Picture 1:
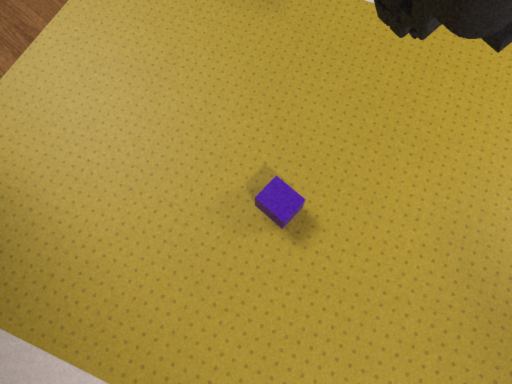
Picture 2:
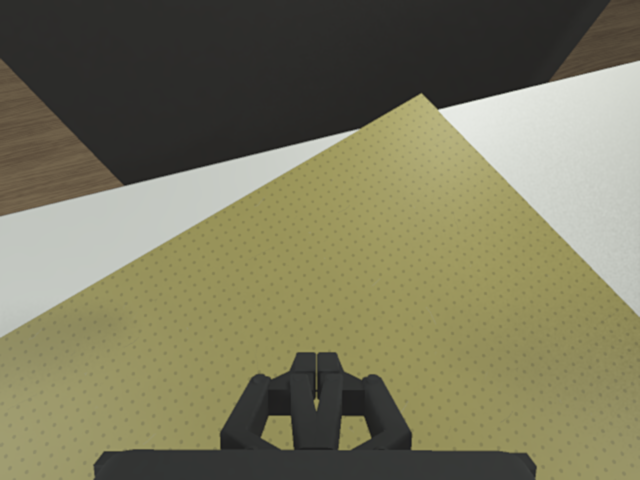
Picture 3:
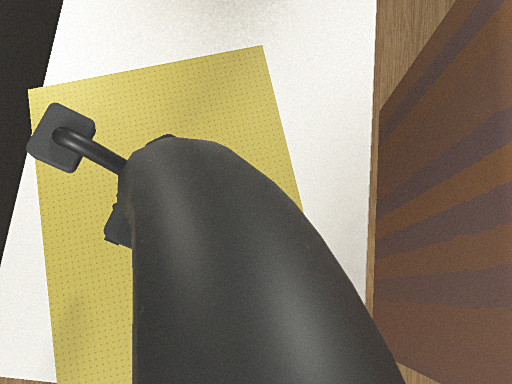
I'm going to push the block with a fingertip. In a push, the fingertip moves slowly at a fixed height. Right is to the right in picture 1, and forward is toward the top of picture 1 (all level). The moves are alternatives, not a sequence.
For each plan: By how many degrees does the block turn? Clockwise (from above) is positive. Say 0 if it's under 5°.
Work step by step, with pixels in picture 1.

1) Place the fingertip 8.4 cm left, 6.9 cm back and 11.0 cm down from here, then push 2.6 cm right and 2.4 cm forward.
Center of mass: [279, 202]
Path: [237, 220] to [274, 189]
Looking along the push, its line passes 1.0 cm left of the center of mass.
Pushing on the left turns it clockwise.
Answer: 43

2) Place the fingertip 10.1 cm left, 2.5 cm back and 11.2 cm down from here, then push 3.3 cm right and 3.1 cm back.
Center of mass: [279, 202]
Path: [216, 165] to [260, 203]
Looking along the push, its line passes 0.9 cm right of the center of mass.
Pushing on the right turns it counterclockwise.
Answer: -28
